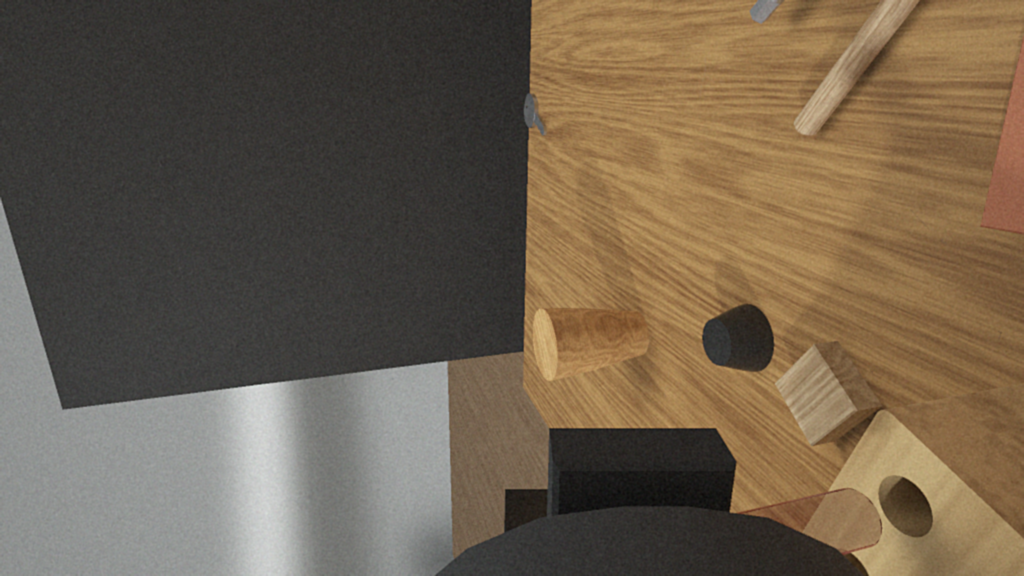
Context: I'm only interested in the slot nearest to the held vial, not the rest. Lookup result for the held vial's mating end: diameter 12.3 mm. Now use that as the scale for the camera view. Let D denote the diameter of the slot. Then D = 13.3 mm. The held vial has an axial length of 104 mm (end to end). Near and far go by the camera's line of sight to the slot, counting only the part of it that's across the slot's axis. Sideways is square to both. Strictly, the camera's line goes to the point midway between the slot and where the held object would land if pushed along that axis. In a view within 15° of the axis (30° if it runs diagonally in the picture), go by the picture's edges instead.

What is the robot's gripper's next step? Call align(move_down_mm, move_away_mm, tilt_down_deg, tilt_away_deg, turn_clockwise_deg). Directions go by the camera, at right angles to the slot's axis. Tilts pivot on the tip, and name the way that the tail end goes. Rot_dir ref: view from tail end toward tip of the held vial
align(0.1, 0.2, 0, 0, 0)
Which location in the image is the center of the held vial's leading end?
(859, 516)
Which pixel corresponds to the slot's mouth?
(904, 505)
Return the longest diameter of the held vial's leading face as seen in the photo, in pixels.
59
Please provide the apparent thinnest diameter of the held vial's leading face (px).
35
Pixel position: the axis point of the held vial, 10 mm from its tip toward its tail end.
(822, 525)
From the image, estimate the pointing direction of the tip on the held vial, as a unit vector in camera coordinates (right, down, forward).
[0.96, -0.09, 0.28]
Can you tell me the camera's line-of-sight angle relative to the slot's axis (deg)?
45.5
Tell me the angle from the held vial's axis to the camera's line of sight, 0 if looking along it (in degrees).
48.8
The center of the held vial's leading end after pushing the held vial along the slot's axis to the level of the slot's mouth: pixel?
(904, 505)
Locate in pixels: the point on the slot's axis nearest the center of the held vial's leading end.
(859, 517)
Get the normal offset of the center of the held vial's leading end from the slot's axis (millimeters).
0
